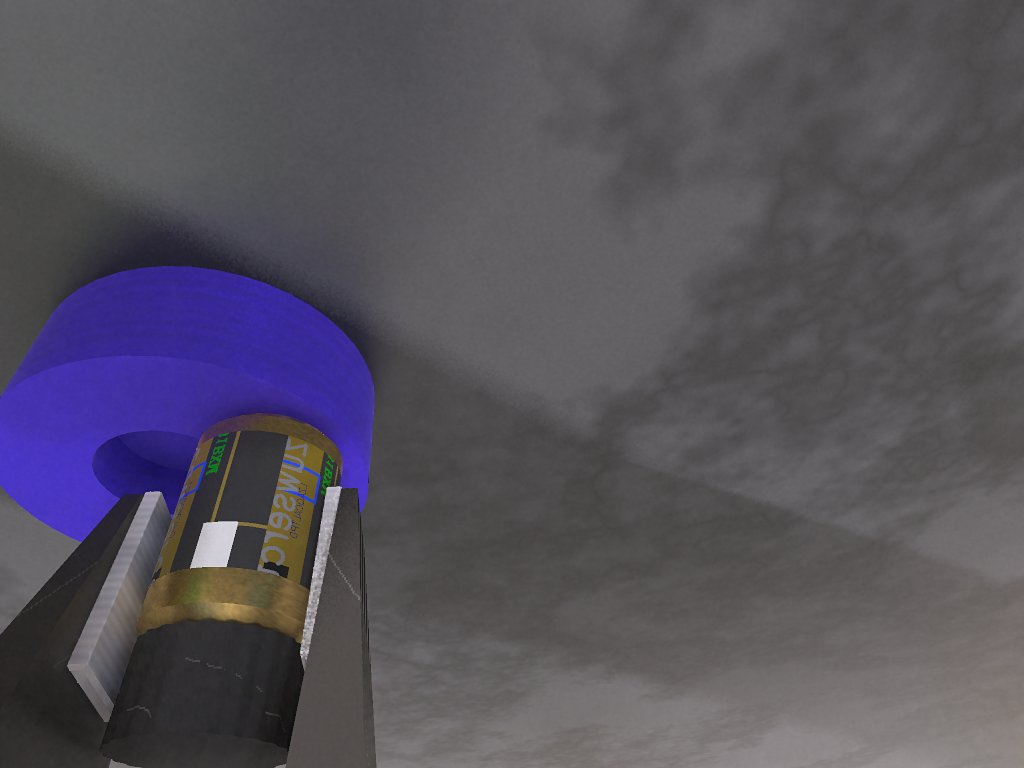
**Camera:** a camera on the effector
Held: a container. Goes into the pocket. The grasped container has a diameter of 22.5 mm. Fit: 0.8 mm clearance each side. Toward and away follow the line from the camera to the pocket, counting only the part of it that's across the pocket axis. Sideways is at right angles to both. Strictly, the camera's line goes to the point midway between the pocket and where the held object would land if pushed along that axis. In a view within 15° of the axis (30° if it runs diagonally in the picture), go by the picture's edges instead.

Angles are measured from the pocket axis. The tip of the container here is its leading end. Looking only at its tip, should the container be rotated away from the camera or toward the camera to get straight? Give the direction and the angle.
Away from the camera, 4°
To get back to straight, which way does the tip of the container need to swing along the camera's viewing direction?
Away from the camera
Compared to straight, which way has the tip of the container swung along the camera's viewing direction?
Toward the camera
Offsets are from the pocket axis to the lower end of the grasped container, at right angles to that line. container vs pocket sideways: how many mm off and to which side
14.4 mm, right
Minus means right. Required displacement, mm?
14.4 mm
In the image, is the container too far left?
No
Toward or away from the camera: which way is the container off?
Toward the camera
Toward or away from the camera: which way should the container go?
Away from the camera
